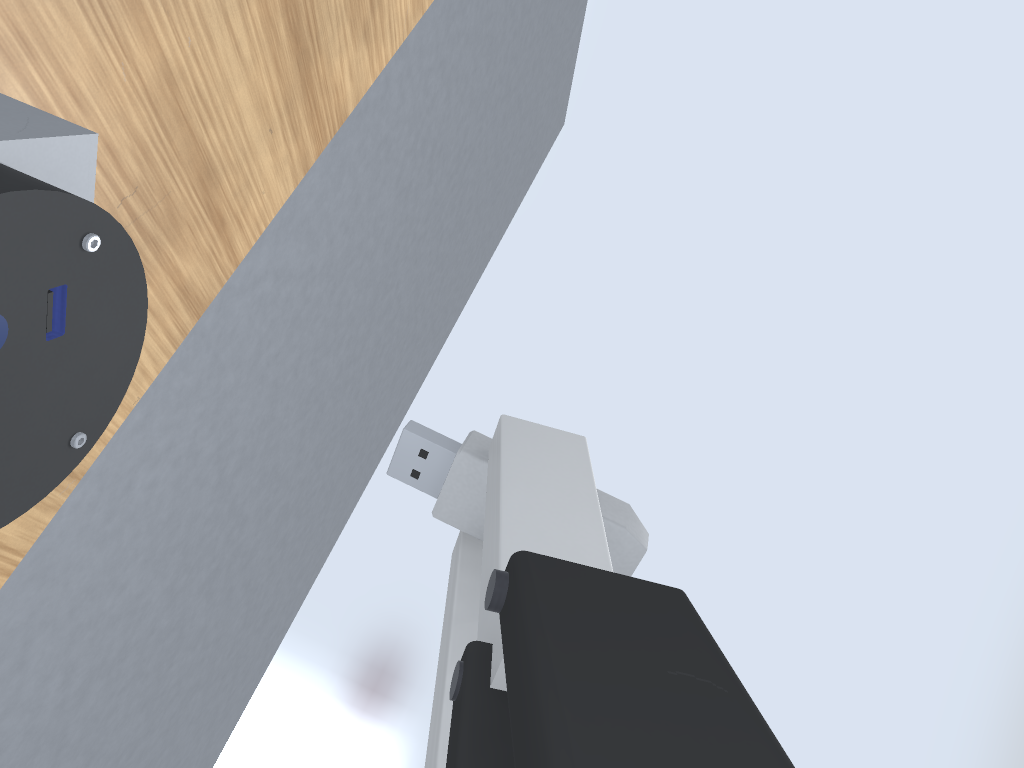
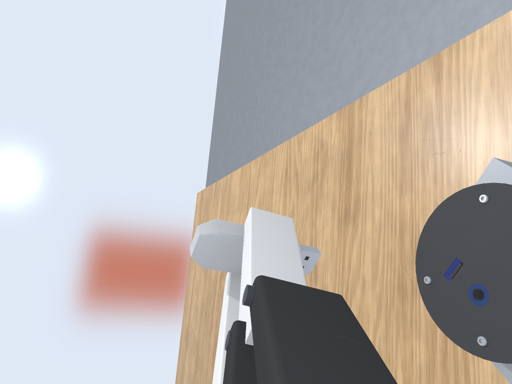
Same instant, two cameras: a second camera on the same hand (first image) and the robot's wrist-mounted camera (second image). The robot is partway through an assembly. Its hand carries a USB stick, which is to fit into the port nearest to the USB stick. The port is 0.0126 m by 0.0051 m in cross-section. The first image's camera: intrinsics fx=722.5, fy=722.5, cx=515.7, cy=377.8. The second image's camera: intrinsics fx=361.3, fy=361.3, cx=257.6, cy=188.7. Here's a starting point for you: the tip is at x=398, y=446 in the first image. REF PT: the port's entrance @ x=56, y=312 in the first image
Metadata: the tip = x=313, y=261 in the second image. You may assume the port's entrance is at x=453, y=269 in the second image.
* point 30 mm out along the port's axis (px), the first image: x=176, y=366
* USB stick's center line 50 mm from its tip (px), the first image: x=620, y=553
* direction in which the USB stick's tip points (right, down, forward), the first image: [-0.90, -0.43, 0.04]
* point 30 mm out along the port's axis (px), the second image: x=408, y=265
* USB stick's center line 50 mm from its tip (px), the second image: x=203, y=242
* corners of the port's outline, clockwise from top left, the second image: x=456, y=256, x=463, y=263, x=449, y=282, x=443, y=275
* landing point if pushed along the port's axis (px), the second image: x=448, y=273
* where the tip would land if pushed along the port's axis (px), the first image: x=61, y=297

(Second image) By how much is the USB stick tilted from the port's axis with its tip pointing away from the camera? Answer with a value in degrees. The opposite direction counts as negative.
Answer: 1

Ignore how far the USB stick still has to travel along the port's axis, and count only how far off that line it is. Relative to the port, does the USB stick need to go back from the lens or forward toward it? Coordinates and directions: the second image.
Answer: Forward toward the lens, 3.0 mm.

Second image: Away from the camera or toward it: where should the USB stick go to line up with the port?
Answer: Toward it

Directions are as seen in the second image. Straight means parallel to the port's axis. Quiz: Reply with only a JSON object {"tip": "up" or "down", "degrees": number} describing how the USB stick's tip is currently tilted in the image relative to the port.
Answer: {"tip": "down", "degrees": 4}

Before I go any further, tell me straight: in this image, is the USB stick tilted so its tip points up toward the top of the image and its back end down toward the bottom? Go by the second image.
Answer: No

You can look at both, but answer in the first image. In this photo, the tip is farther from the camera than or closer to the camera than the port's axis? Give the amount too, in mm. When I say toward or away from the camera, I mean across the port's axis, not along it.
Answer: closer, 1.1 mm

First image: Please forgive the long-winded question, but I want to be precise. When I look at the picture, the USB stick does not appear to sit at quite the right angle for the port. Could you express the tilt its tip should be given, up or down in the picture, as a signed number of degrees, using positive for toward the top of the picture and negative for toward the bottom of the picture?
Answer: -2°

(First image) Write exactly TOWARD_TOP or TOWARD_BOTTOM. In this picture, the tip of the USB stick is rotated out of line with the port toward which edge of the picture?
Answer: TOWARD_TOP
